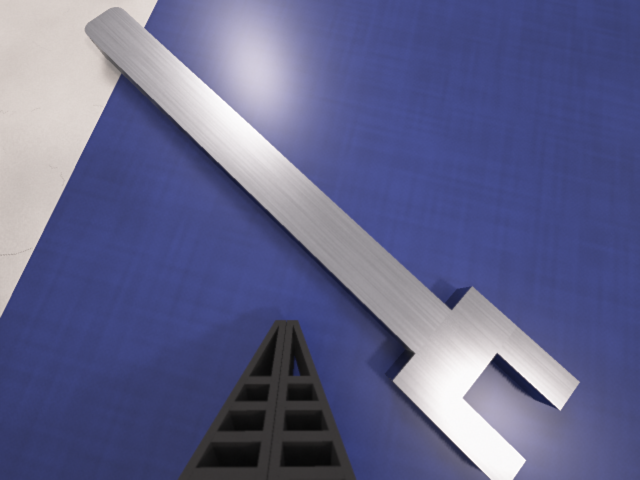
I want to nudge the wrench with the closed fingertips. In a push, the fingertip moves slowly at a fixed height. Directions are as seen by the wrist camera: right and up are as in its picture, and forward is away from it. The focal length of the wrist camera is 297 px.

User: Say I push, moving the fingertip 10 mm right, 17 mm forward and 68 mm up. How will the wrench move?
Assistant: It slides along with almost no turn.

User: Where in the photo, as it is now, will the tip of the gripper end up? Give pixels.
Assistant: (314, 169)

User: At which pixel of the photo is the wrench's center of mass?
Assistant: (306, 216)

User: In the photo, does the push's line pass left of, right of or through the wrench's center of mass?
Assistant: Through it
